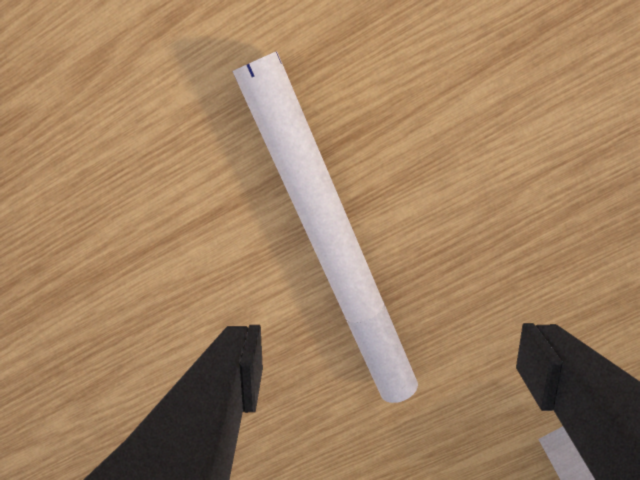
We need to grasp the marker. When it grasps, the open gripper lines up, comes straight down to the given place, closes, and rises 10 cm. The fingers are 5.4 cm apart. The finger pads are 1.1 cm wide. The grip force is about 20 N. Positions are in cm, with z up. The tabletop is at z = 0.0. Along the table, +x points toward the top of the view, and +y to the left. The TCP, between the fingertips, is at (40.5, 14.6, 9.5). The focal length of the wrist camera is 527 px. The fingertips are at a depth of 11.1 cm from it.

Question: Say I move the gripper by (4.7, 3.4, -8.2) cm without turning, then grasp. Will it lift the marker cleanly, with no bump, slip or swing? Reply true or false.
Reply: false

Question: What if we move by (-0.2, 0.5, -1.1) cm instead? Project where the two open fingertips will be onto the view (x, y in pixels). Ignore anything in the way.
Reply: (245, 327) and (478, 326)

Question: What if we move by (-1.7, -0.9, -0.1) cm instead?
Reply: (303, 408) and (544, 406)
